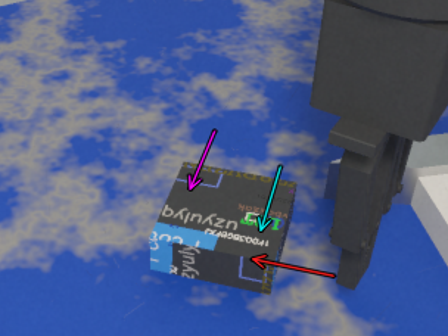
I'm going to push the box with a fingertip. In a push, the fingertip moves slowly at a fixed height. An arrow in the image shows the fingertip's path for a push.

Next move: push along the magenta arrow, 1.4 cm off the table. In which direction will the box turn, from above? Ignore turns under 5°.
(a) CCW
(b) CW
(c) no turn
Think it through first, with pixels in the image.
The push goes from (214, 130) to (190, 188).
In the image, it goes mostly down.
The center of mass is at (224, 225). Projected to the push's height, it's at (225, 221).
The push's line passes left of the center of mass.
Pushing down, left of the center of mass, turns it counterclockwise.
Answer: a
